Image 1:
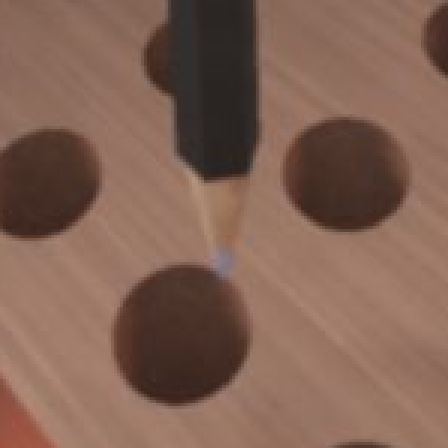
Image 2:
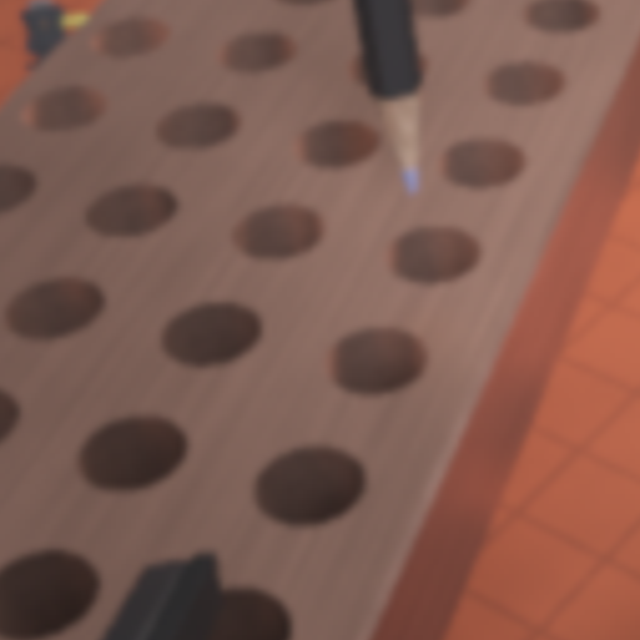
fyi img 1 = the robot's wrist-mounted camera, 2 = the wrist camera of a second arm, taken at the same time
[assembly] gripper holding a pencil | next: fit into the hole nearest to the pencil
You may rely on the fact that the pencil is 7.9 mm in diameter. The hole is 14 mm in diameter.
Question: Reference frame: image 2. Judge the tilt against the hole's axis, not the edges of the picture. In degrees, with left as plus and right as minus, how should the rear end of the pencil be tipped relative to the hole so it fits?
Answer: -2.9°
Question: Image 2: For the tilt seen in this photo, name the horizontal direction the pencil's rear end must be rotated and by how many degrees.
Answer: Right, 2.9°
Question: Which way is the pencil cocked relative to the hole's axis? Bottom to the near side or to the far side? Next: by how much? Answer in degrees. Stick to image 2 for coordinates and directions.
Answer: Near side, 5.9 degrees
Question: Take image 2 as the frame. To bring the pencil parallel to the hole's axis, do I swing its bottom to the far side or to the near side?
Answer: Far side
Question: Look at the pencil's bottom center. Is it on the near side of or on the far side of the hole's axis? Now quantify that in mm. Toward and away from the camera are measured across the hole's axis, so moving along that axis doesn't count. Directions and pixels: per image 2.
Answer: Far side, 5.0 mm
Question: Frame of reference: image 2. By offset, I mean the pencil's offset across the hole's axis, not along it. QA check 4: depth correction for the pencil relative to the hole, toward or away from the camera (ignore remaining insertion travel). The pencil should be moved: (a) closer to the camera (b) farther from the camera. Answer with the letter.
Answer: a
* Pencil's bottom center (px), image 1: [223, 273]
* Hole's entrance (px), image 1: [181, 331]
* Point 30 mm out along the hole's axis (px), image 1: [130, 101]
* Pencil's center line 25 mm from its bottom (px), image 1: [215, 74]
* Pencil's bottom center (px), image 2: [412, 191]
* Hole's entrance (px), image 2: [433, 254]
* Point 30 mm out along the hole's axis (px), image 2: [416, 73]
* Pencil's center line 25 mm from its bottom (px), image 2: [386, 29]
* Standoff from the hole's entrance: 7.8 mm
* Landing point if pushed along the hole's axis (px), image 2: [416, 235]
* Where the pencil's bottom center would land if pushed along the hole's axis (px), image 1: [235, 330]
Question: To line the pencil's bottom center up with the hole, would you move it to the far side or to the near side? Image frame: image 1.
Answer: Far side
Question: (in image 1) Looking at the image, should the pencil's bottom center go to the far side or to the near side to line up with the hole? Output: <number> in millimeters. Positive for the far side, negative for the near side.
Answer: 1.4
